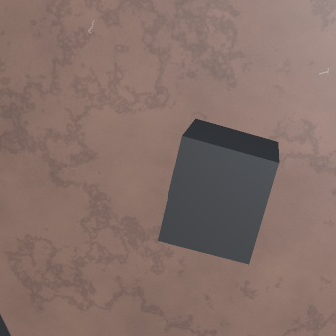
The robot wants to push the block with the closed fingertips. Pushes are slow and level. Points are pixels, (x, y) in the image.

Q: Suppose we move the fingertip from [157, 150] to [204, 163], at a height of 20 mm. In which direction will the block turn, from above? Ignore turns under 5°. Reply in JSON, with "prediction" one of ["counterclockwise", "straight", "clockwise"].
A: {"prediction": "clockwise"}
